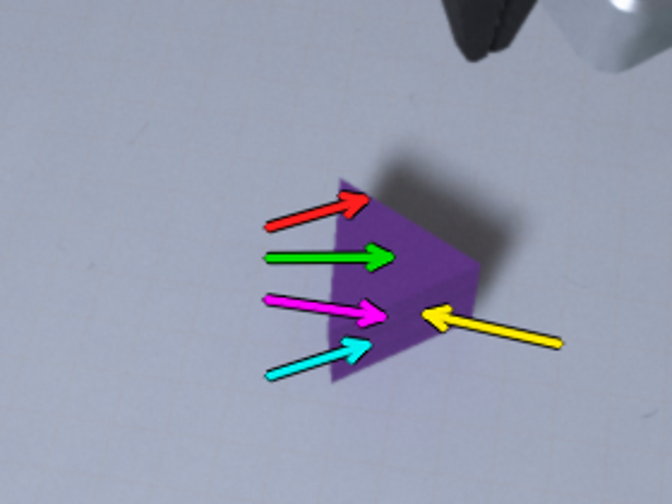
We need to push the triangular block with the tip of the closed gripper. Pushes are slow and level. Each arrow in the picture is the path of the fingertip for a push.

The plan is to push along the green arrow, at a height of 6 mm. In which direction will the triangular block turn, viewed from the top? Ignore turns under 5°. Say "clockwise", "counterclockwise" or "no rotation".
clockwise
